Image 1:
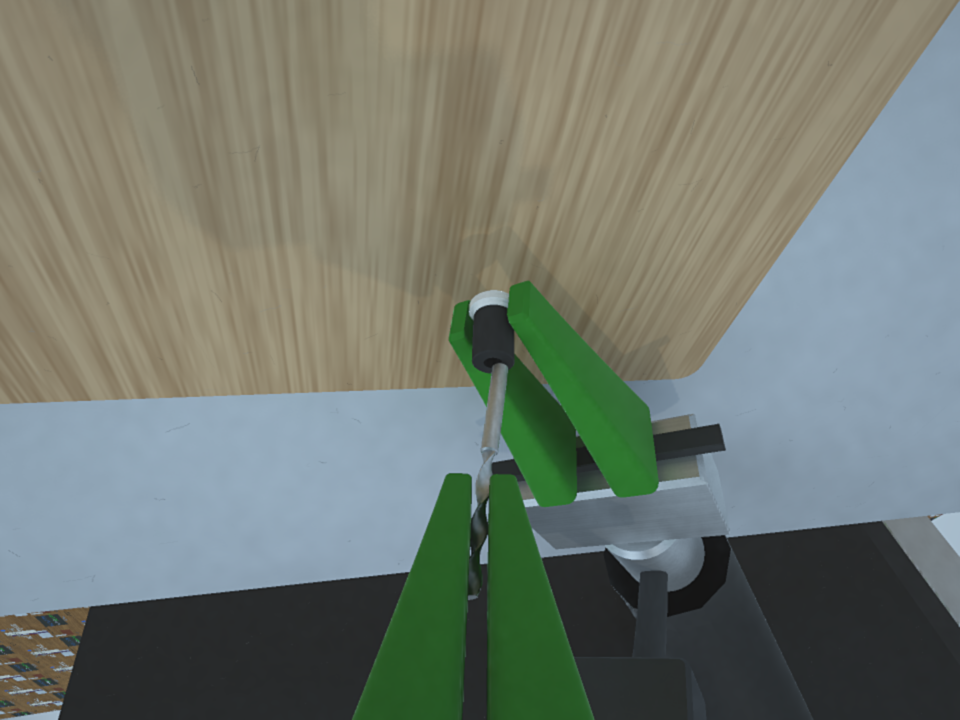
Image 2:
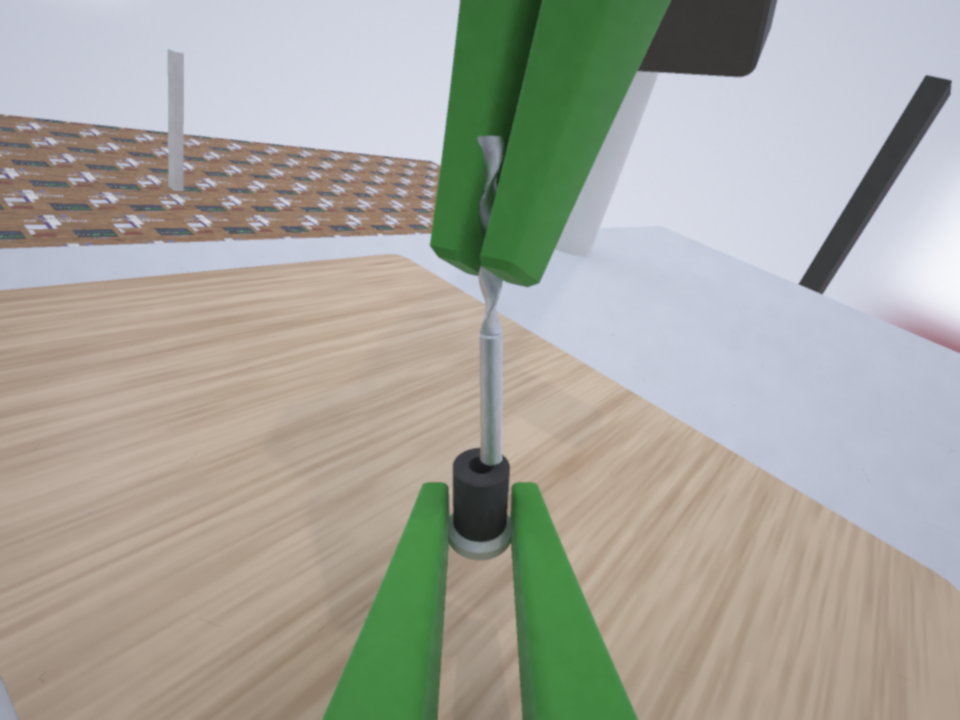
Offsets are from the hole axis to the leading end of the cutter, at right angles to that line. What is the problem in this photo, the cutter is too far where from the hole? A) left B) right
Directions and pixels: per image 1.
B
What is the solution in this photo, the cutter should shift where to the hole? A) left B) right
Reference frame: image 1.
A
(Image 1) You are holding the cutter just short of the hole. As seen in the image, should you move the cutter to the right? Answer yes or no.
No
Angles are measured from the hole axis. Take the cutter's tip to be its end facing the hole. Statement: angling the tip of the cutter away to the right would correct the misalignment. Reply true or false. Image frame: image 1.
false
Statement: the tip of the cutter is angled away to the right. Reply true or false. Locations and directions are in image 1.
true
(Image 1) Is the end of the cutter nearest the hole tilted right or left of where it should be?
right
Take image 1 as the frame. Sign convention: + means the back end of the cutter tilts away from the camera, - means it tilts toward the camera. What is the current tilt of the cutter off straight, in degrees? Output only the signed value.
-7
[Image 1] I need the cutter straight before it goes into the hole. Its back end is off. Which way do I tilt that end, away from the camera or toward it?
Away from the camera.
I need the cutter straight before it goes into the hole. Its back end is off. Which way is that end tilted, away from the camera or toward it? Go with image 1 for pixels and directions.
Toward the camera.
